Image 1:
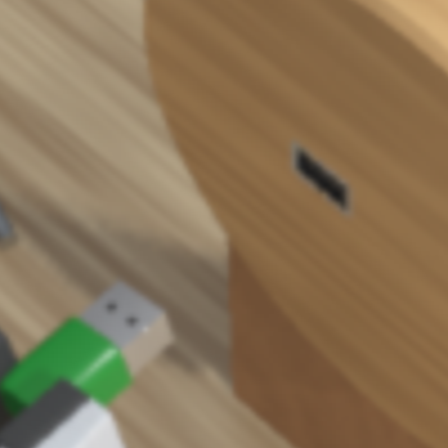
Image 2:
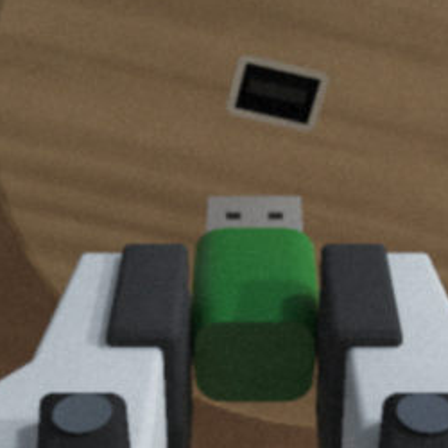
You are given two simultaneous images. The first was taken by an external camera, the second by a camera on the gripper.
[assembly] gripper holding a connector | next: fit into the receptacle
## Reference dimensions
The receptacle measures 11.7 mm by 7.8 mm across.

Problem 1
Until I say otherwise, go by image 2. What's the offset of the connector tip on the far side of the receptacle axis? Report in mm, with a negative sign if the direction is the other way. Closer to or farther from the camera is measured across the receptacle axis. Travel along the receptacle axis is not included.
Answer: 0
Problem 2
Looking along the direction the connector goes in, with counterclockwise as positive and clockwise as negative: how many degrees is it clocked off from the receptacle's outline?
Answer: 14°
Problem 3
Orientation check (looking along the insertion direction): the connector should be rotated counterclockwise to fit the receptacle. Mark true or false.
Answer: False
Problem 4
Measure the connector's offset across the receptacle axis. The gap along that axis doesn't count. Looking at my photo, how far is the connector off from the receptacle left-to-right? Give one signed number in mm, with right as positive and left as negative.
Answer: -3 mm
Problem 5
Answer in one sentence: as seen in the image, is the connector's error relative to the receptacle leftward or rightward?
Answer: Its error is leftward.
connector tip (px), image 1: (147, 309)
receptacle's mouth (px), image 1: (321, 179)
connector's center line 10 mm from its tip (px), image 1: (103, 347)
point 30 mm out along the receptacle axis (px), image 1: (195, 289)
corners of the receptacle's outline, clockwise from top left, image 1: (297, 145), (347, 187), (346, 212), (296, 170)
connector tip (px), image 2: (254, 221)
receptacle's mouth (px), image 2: (277, 93)
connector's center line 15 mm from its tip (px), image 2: (254, 291)
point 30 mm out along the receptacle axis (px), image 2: (281, 190)
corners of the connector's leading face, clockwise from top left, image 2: (208, 195), (300, 195), (299, 246), (209, 246)
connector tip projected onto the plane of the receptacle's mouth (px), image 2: (254, 93)
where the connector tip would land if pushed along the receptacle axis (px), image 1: (307, 169)
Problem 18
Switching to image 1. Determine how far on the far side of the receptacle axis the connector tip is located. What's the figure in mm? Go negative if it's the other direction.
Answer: 2
